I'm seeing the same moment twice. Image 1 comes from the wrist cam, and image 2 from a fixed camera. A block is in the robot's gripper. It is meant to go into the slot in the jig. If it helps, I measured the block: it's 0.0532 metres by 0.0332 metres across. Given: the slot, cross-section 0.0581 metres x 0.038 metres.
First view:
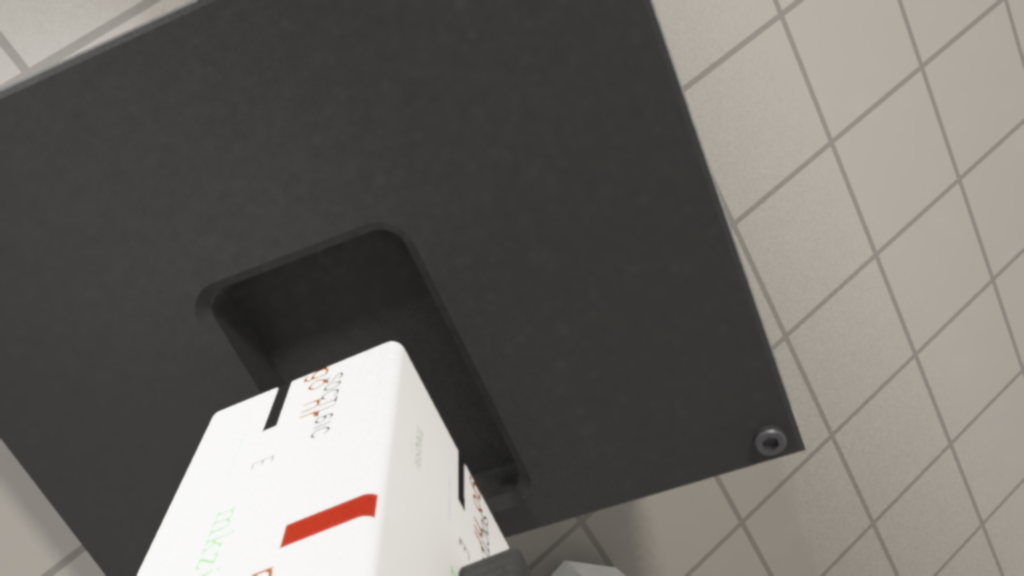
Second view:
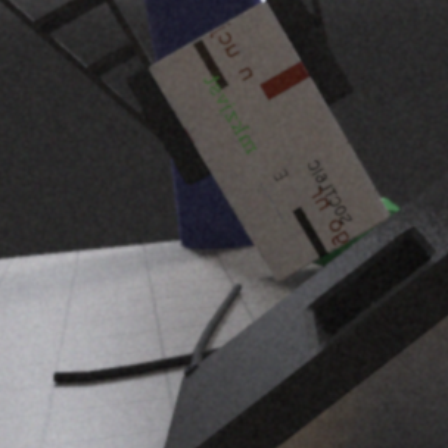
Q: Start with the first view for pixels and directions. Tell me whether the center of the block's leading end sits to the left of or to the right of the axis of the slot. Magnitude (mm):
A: right, 7.1 mm
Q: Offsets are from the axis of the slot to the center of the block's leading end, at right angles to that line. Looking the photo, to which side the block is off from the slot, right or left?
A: Right
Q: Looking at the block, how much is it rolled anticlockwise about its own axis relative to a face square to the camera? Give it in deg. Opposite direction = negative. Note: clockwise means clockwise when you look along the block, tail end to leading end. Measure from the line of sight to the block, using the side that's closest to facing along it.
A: +32
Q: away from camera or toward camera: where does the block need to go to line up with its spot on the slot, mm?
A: toward camera, 7.0 mm
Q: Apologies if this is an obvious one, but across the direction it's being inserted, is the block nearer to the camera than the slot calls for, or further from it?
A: further
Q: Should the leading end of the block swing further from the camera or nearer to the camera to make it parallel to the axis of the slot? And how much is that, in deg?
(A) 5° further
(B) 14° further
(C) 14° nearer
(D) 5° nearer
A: D
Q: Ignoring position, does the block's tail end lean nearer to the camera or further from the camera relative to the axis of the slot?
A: nearer
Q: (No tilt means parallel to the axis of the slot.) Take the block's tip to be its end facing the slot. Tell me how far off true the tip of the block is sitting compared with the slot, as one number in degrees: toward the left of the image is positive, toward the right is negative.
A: 5°
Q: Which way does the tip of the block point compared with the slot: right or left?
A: Left
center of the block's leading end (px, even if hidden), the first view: (377, 504)
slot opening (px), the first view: (369, 401)
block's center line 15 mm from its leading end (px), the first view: (369, 563)
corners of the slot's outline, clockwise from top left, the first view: (196, 301), (392, 226), (527, 493), (349, 547)
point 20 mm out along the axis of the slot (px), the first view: (344, 468)
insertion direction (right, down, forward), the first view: [0.05, -0.43, 0.90]
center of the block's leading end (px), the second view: (330, 236)
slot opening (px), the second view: (365, 283)
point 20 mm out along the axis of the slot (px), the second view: (321, 227)
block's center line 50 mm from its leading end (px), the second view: (235, 76)
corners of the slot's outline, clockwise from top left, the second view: (308, 305), (408, 228), (432, 257), (315, 347)
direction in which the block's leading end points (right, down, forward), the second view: [0.49, 0.86, 0.14]
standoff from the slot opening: 17.9 mm
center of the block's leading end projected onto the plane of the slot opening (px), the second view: (370, 288)
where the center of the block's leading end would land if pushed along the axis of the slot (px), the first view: (396, 442)
